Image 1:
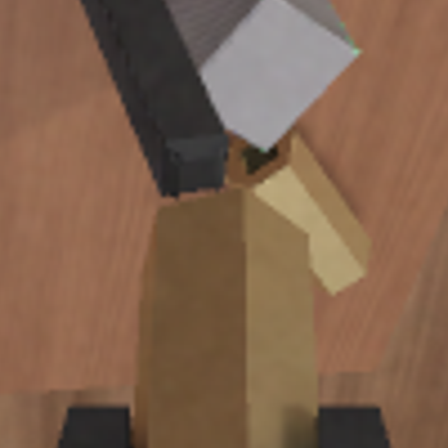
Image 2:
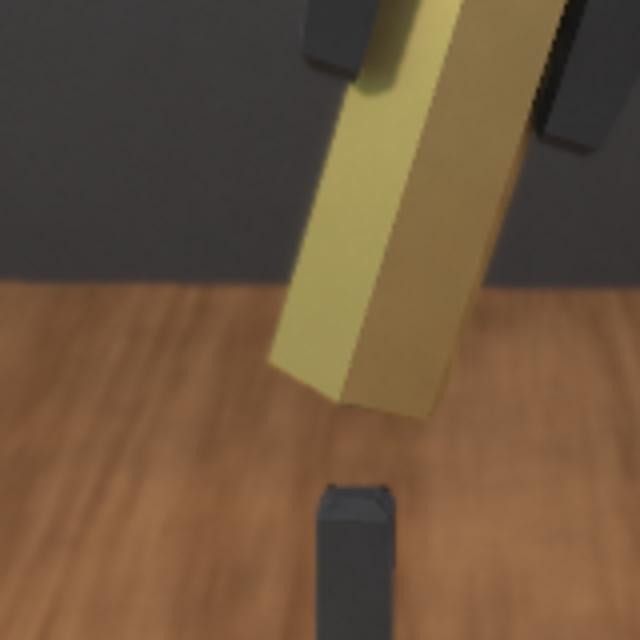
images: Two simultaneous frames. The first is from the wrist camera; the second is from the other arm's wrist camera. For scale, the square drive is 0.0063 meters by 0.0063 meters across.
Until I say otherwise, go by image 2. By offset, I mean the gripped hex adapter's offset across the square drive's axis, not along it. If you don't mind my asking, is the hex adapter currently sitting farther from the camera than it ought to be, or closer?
farther
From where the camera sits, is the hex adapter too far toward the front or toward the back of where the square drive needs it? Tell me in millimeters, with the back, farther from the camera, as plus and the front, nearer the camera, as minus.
+1.9 mm
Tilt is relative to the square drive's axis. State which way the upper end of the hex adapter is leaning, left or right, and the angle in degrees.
Right, 17.0 degrees
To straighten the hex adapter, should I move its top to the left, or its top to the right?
Top to the left
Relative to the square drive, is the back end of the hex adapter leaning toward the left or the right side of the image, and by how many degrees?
Toward the right side, 17.0 degrees
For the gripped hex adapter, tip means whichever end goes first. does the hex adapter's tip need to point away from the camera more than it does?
no
